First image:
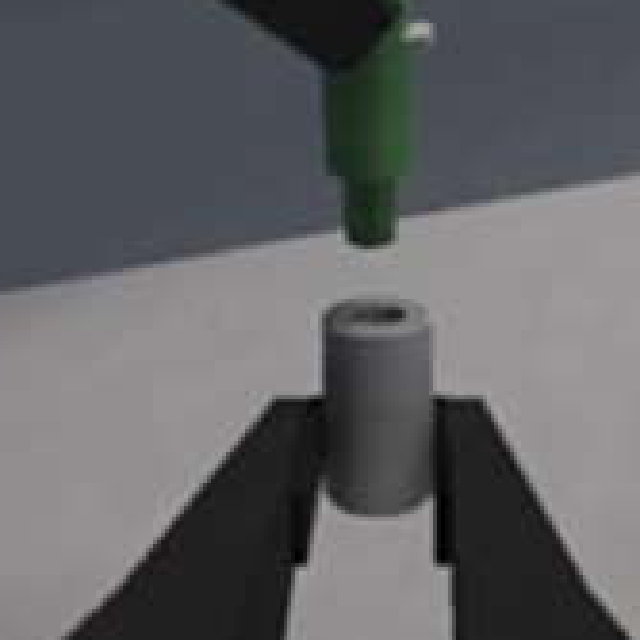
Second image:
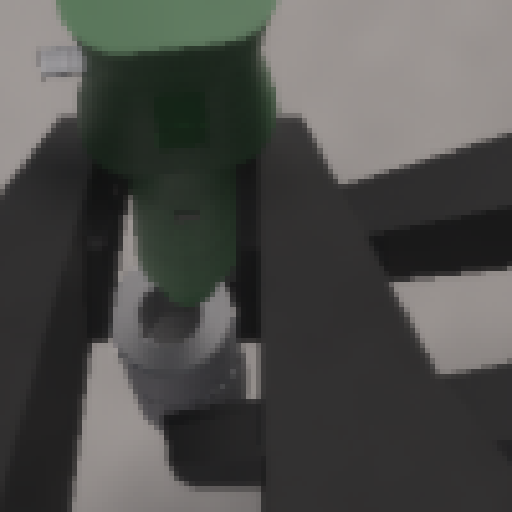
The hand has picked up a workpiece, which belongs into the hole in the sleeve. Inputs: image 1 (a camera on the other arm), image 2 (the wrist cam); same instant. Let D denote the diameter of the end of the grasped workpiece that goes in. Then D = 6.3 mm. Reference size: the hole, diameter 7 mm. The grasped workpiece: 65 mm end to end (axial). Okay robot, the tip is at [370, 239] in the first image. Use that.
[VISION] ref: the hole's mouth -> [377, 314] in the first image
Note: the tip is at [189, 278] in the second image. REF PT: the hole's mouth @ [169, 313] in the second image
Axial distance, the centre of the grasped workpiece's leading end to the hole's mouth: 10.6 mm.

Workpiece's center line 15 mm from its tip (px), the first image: [367, 117]
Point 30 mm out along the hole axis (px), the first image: [375, 72]
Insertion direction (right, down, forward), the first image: [0.00, 0.97, 0.22]
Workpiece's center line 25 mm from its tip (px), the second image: [182, 183]
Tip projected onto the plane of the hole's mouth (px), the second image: [199, 313]
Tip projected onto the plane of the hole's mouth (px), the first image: [371, 323]
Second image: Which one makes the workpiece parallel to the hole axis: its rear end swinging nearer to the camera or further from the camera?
Further
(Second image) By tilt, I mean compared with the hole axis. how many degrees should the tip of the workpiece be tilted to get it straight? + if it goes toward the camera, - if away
+2°
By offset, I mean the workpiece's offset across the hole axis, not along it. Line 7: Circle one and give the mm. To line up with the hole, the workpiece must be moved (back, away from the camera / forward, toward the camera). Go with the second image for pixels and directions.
Back, away from the camera, 1.2 mm
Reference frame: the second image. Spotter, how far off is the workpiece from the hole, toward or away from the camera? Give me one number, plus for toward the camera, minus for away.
+1.2 mm
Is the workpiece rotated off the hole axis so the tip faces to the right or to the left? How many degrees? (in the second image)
4° left
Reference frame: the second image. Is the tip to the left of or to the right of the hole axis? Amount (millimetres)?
3.2 mm right
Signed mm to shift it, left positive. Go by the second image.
3.2 mm
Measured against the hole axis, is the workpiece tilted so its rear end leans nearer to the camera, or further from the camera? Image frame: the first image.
Nearer
